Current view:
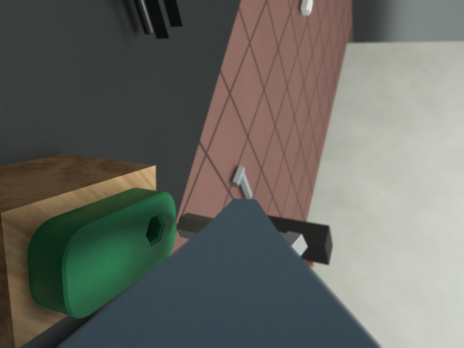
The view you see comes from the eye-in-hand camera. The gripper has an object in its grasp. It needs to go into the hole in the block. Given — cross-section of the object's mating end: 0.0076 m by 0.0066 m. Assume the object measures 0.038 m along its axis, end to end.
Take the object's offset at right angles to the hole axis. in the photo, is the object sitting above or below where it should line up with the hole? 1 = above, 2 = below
1
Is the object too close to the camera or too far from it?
Too far
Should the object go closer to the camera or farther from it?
Closer
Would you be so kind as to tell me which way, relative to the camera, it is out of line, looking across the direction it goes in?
Away from the camera
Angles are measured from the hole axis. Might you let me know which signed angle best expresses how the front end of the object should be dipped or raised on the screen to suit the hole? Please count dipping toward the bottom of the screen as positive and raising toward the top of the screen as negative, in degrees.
+1.7°
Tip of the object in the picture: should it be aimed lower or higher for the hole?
lower
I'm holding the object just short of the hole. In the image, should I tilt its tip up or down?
Down
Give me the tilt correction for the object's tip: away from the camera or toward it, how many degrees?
Toward the camera, 2.1°
